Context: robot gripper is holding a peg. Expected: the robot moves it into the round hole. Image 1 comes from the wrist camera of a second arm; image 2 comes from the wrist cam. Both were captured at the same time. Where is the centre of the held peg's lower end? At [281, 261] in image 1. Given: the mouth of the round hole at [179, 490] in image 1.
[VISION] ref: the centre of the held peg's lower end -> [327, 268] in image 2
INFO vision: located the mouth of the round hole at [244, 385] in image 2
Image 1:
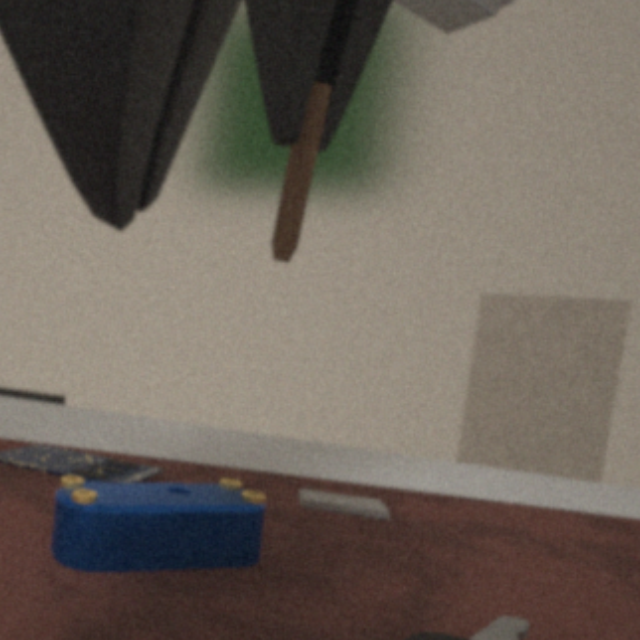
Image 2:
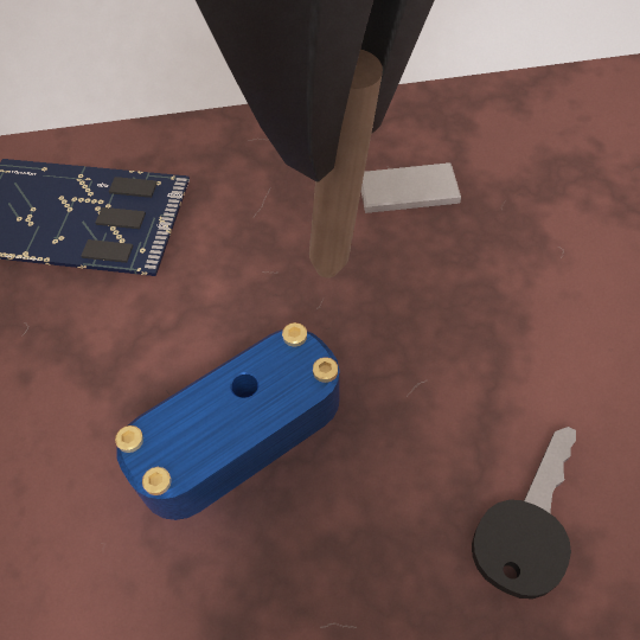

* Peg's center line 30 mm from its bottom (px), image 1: [307, 131]
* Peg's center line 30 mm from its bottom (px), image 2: [345, 132]
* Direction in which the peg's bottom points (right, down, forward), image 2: [-0.06, 0.45, 0.89]
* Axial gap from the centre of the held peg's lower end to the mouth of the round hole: 64.6 mm
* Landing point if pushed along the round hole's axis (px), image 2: [332, 434]
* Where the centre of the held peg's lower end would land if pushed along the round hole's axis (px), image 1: [251, 517]
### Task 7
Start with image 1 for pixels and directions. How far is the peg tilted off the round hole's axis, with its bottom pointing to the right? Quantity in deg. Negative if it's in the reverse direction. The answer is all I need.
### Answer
-5
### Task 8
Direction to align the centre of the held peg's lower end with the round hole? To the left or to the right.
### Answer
Left
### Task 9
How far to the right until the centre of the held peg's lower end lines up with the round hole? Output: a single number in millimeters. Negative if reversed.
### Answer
-19.9
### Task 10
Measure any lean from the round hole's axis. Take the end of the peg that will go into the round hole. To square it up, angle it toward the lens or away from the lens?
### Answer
Toward the lens
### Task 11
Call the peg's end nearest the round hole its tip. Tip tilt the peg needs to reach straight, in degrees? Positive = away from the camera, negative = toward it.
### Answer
-5°
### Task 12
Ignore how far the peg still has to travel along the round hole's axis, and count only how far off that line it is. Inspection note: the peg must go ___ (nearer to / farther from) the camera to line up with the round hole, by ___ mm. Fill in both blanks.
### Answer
Farther from, 17.0 mm
